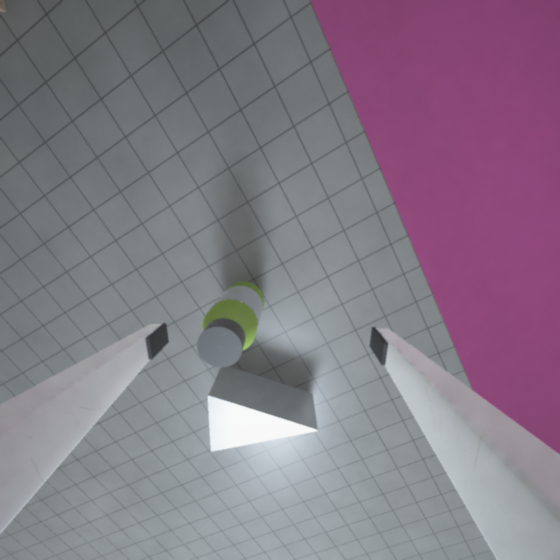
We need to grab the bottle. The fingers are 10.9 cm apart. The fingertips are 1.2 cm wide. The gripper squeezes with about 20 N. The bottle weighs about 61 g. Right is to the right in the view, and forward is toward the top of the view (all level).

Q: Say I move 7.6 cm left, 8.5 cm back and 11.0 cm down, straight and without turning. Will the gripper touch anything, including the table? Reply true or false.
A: true

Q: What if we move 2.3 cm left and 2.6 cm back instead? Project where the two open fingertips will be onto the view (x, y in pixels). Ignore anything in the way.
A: (135, 372) and (325, 377)

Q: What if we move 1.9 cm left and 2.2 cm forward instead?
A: (127, 294) and (336, 297)
